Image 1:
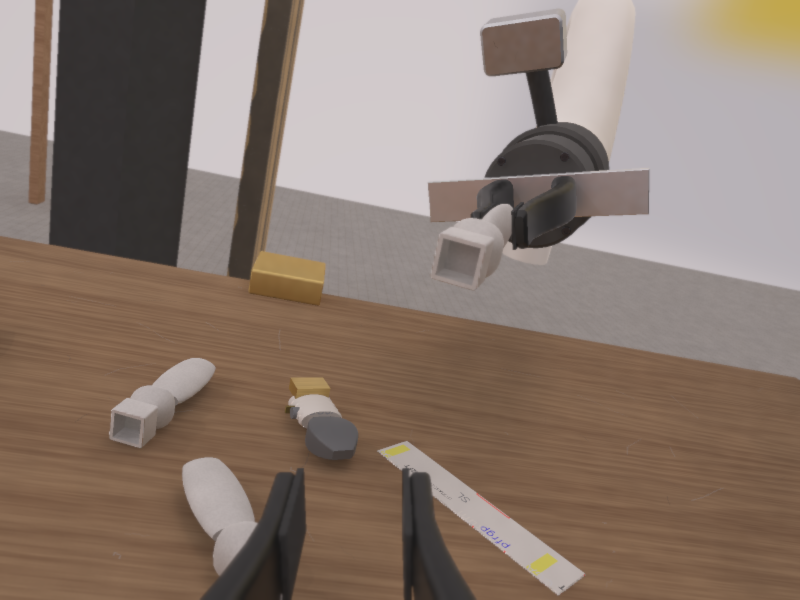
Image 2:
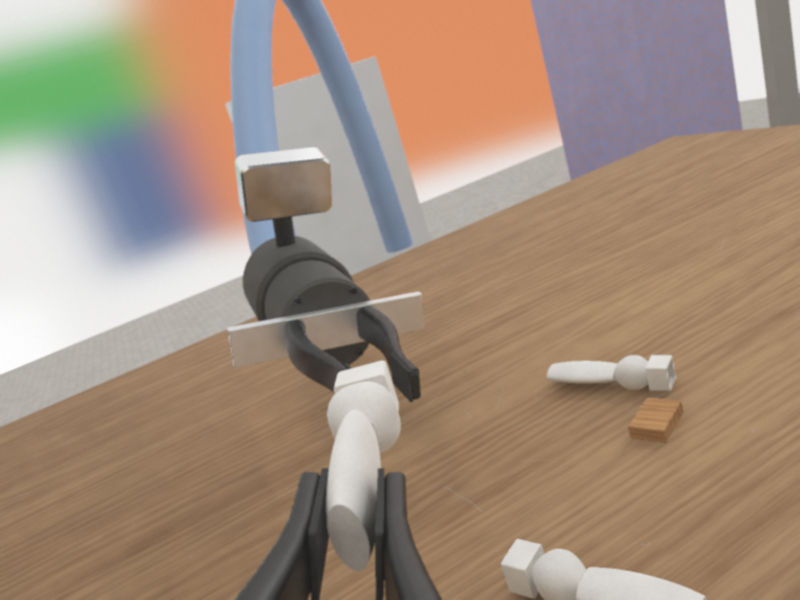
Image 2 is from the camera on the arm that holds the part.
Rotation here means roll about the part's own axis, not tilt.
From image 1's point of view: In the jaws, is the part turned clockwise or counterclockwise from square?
clockwise
